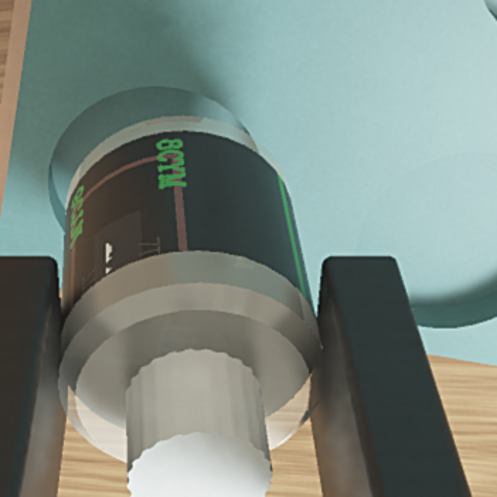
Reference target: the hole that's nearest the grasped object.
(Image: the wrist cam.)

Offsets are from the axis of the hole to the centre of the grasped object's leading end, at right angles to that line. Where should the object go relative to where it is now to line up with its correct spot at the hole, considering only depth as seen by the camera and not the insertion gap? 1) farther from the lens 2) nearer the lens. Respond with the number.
1

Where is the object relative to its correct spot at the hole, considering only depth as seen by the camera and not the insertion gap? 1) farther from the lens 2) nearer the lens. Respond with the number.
2

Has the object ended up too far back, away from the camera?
No

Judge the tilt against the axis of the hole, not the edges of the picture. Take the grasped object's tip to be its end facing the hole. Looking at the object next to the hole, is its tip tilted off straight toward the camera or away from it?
Its tip is tilted off toward the camera.

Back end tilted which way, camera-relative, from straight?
Away from the camera.

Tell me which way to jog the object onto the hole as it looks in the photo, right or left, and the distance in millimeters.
Left, 3 millimeters

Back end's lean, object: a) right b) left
a

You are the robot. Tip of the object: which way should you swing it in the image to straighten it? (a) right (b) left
a
